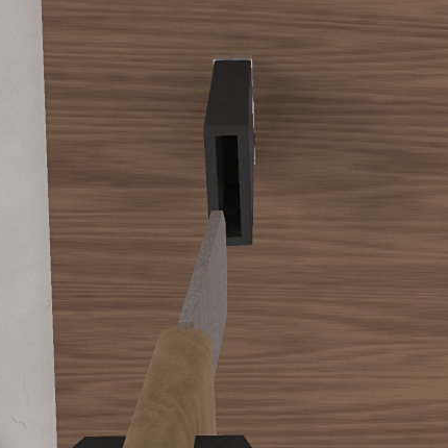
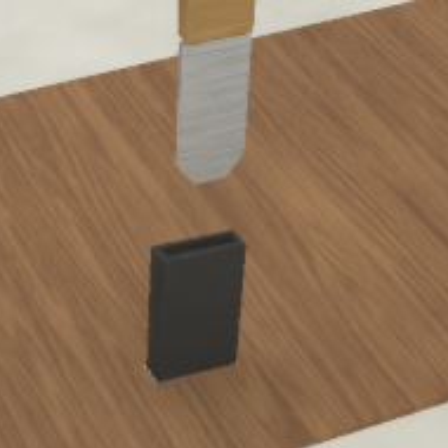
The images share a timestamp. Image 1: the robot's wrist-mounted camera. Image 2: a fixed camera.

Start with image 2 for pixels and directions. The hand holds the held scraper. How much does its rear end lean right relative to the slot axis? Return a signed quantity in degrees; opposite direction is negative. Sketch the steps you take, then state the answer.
Tip at [209, 179]
50 mm back along its center line: [215, 36]
If it were straight, that would be at [219, 30]
The difference has a component of 3.1 px left
At about 3.38 px/mm, that's 3.1 / 3.38 = 0.9 mm
Its rear end leans asin(0.9 / 50) = 1° that way, so its tip points right
Answer: -1
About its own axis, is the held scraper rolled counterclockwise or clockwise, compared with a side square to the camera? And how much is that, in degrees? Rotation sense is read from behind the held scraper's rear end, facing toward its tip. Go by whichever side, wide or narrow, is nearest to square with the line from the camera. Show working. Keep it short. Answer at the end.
Across its tip, its midline runs from [193, 183] to [225, 176]
Square to the camera, that would run from [191, 178] to [226, 180]
So it's rolled about 27° counterclockwise
Answer: 27 deg counterclockwise
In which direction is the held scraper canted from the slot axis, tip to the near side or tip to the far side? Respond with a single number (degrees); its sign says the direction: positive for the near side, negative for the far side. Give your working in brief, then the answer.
If it were straight, the held scraper would be seen about 60° from end-on
It's seen about 56° from end-on
Its rear end leans 60 - 56 = 4° to the near side, so its tip points to the far side
Answer: -4
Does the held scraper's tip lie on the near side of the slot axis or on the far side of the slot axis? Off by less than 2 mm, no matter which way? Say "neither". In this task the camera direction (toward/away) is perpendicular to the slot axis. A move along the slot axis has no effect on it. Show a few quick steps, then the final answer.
Image 2: tip at [209, 179], slot at [198, 244]
Image 1: tip at [223, 246], slot at [228, 187]
Let g be the gap along the axis, d the offset away from image 2's camera, and s the offset to the right in image 2
s ≈ 2.1 mm
In image 2 it looks 20.6 mm out along the axis: 0.85 g + 0.53 d = 20.6
In image 1 it looks 0.0 mm across the axis (right is positive): 0.93 d - 0.36 s = 0.0
Solving: g = 23.7 mm, d = 0.8 mm
Answer: neither
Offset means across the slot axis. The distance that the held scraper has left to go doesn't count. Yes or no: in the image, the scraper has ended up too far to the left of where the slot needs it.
No
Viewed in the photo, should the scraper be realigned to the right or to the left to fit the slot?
Left
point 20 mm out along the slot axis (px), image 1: [225, 228]
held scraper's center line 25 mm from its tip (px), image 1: [209, 306]
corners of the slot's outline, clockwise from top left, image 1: [214, 135], [237, 135], [241, 237], [220, 237]
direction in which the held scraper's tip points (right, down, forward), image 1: [-0.02, -0.32, 0.95]
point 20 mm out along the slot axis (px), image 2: [202, 191]
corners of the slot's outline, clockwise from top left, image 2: [160, 248], [230, 233], [237, 241], [166, 256]
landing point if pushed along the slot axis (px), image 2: [205, 244]
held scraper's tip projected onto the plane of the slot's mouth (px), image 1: [227, 196]
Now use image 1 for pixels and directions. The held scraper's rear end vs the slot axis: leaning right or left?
left
